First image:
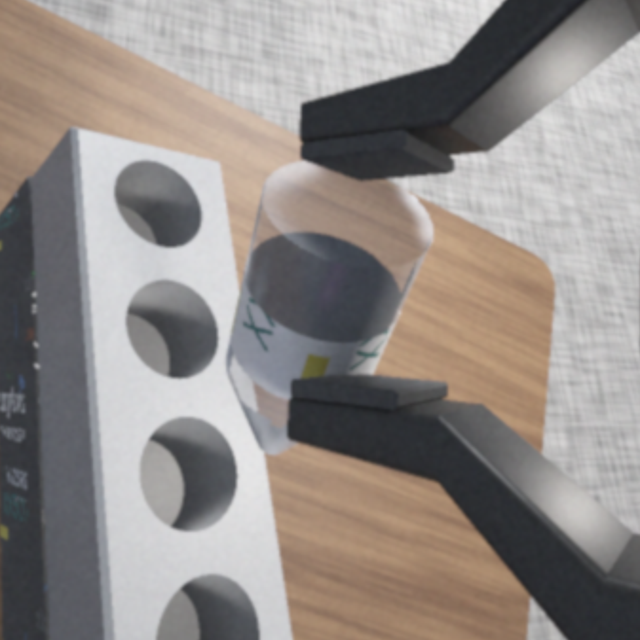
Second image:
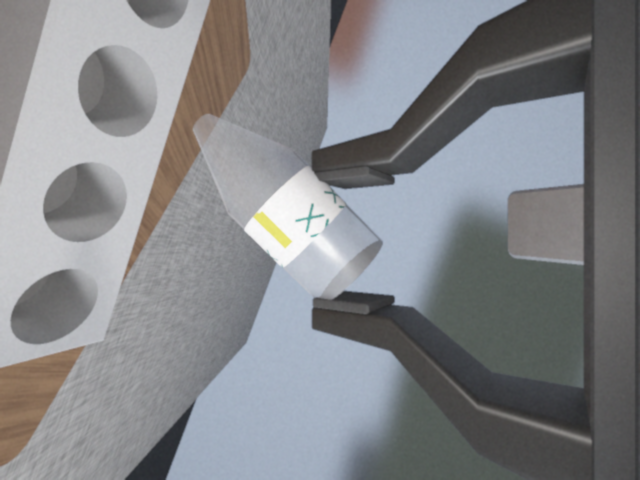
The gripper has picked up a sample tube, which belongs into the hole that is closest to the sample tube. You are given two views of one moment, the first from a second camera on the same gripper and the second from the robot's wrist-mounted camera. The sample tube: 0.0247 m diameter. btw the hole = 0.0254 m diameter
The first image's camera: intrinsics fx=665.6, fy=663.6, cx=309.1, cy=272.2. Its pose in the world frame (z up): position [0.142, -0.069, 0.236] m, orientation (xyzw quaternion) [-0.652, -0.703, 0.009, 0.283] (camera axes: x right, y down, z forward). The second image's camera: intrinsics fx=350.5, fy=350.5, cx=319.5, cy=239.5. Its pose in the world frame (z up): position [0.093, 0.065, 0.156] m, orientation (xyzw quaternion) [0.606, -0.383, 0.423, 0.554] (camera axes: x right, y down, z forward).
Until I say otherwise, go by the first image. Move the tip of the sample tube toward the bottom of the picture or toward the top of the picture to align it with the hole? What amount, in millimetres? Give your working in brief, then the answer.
Tip at (272, 441), hole at (191, 472)
Gap along the axis ≈ 30.9 mm
Pushed straight in, it lands at (190, 468)
Its miss has a component of 4.1 px toward the top of the picture
Scale that way ≈ 4.55 px/mm
Offset = 4.1 / 4.55 = 0.9 mm
So: Down, 0.9 mm

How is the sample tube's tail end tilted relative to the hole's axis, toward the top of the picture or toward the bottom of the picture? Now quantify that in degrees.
Up, 28°

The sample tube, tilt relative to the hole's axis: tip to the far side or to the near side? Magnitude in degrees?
Far side, 16°

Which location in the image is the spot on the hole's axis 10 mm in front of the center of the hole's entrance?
(215, 464)

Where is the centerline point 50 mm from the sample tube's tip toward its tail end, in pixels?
(336, 245)

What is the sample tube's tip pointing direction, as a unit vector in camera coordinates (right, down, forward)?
[-0.22, 0.74, 0.64]

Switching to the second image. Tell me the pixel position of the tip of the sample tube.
(201, 122)

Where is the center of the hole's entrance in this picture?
(121, 93)

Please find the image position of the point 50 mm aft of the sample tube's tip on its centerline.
(333, 254)

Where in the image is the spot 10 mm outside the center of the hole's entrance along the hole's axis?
(146, 101)

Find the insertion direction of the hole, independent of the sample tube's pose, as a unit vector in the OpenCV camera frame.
[-0.88, -0.36, 0.32]

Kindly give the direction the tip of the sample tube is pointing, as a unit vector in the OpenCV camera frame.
[-0.70, -0.71, -0.07]

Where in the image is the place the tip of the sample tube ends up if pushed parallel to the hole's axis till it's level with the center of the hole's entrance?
(121, 96)
